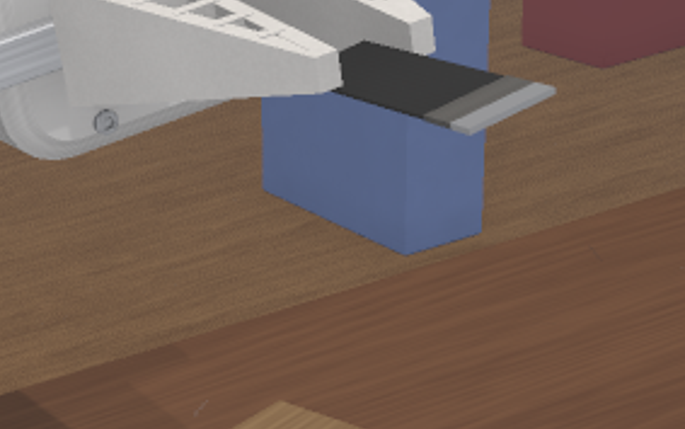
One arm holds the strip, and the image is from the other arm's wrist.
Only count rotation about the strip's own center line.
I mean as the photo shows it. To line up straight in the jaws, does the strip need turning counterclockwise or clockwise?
clockwise

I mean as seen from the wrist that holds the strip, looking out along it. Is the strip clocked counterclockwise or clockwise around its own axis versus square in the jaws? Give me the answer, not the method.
clockwise
